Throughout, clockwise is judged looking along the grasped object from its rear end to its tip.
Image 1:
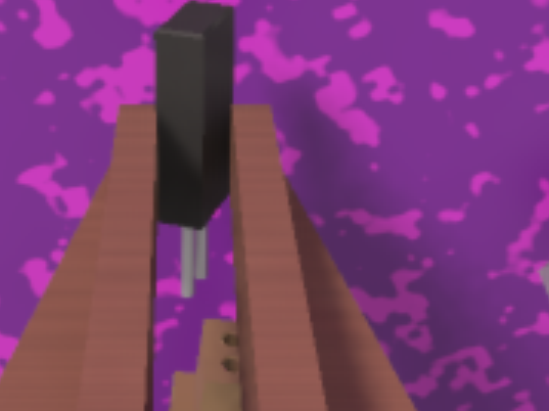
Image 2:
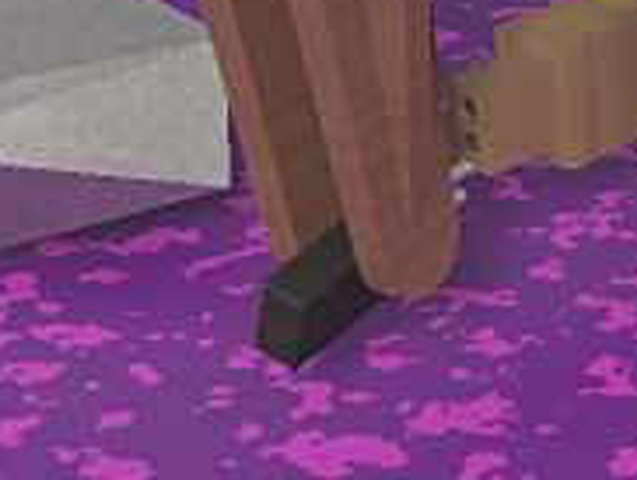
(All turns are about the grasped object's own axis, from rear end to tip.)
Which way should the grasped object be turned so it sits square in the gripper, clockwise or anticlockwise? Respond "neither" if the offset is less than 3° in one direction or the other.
anticlockwise

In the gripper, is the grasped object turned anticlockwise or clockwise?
clockwise
